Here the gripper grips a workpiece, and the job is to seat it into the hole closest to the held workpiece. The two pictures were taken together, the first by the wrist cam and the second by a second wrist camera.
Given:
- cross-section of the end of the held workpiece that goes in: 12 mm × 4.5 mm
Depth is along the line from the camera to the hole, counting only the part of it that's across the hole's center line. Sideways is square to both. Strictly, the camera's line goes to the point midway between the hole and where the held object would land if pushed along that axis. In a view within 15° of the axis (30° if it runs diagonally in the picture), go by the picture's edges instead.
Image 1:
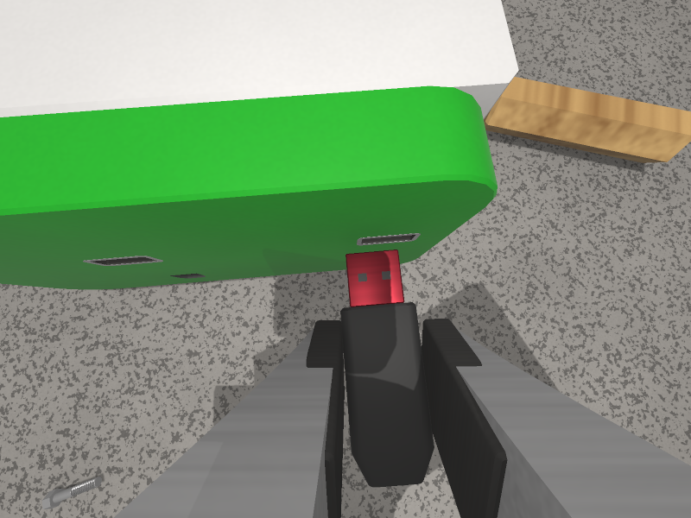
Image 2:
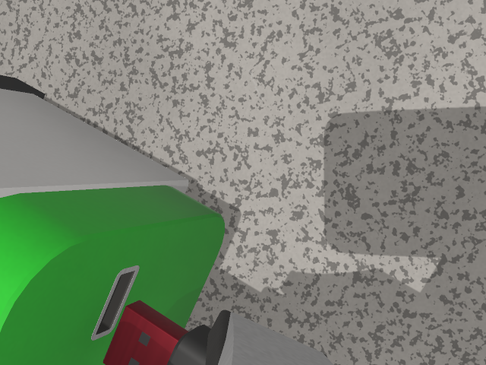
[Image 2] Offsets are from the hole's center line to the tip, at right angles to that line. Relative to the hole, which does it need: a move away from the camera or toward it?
toward

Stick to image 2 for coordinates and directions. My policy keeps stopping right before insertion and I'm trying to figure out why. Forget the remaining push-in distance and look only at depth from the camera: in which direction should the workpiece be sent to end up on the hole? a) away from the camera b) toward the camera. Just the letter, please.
b

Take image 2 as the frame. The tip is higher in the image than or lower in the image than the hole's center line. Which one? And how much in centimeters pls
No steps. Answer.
lower, 0.3 cm

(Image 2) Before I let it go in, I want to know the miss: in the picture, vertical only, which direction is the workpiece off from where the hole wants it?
Down

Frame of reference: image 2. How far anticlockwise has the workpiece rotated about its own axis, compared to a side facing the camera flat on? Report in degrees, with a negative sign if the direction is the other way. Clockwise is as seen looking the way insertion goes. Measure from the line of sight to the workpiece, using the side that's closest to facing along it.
32

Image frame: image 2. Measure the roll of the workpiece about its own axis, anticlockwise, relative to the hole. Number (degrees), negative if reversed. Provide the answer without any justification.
2

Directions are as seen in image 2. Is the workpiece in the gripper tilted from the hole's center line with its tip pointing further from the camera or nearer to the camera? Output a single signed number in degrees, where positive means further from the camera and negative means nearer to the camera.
-1
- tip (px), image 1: (371, 253)
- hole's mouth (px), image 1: (387, 239)
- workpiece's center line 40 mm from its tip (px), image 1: (390, 442)
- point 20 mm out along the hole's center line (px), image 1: (398, 326)
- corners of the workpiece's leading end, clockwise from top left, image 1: (345, 253), (398, 249), (395, 253), (345, 257)
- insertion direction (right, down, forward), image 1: [-0.08, -0.98, 0.20]
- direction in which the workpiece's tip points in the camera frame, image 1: [-0.08, -0.98, 0.18]
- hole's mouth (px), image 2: (115, 302)
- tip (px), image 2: (120, 330)
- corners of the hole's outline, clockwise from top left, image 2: (120, 274), (135, 270), (110, 328), (94, 335)
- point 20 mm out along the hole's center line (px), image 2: (207, 363)
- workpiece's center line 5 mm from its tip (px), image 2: (142, 345)
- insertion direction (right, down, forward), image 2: [-0.83, -0.45, 0.33]
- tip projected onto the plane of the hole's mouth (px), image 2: (108, 322)
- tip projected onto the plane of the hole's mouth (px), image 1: (369, 241)

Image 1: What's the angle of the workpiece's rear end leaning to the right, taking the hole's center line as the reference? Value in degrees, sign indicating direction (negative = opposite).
0

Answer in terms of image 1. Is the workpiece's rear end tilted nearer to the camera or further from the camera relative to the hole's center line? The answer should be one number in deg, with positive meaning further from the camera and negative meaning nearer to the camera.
1
